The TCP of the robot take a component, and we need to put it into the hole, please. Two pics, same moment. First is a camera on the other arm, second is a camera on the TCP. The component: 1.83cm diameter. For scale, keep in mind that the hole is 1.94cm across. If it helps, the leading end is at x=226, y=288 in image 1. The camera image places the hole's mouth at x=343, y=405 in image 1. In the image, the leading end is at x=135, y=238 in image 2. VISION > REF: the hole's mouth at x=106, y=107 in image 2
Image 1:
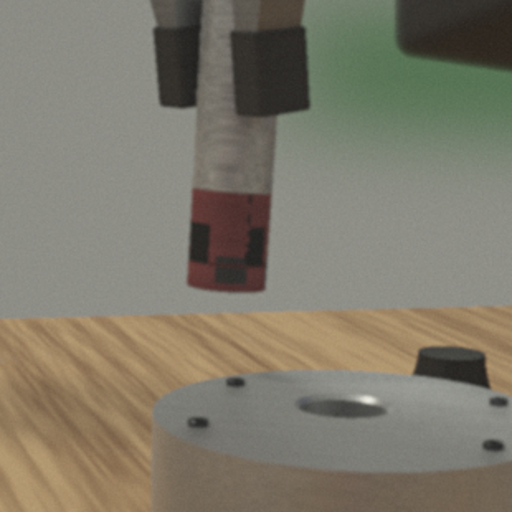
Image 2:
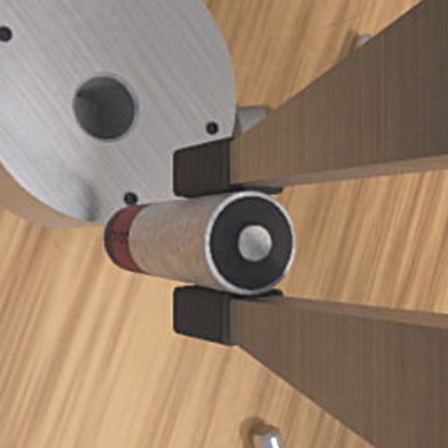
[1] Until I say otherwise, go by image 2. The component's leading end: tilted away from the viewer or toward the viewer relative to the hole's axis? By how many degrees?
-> 3 degrees away
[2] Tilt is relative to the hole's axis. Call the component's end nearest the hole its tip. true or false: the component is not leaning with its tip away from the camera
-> false
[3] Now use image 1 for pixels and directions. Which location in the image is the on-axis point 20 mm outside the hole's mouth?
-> x=347, y=314
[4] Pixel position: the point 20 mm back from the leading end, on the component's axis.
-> x=231, y=201
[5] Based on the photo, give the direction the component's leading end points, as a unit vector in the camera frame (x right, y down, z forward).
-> [-0.08, 0.98, 0.19]
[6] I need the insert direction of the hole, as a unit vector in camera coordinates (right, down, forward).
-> [-0.05, 0.97, 0.24]
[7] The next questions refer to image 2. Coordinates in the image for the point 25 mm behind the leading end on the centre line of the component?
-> x=168, y=239
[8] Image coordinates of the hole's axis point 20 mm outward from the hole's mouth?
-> x=130, y=92
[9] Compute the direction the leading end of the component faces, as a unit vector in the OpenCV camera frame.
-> [-0.35, -0.02, 0.94]
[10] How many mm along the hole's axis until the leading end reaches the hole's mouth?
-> 19.7 mm
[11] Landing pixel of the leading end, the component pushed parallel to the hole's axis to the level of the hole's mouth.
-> x=111, y=238
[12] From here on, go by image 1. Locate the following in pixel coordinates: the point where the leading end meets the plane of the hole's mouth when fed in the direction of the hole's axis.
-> x=223, y=371
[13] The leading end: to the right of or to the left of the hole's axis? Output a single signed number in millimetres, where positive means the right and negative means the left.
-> -27.2
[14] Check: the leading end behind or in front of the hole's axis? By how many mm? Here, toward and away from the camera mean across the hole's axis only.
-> 29.3 mm behind
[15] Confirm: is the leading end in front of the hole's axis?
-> no
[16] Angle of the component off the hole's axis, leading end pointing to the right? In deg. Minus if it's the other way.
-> -2
